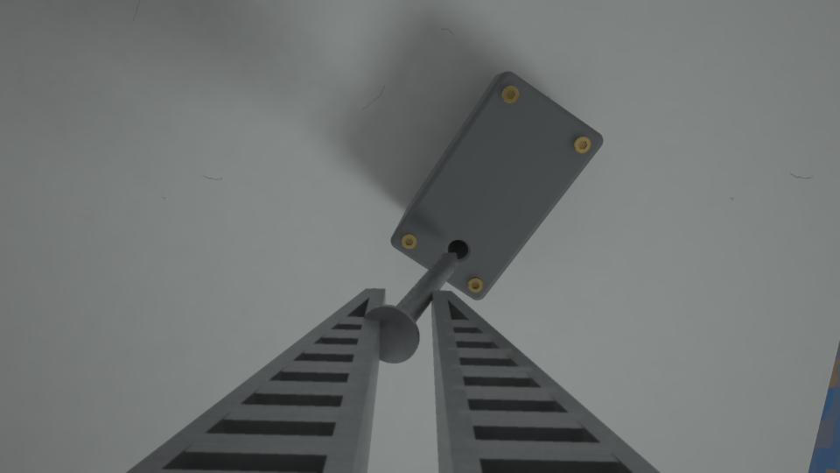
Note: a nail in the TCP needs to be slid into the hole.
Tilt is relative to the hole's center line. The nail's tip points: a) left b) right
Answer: b

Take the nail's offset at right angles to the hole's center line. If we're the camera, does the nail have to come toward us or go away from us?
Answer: away from us

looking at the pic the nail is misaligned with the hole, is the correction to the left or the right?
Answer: to the right
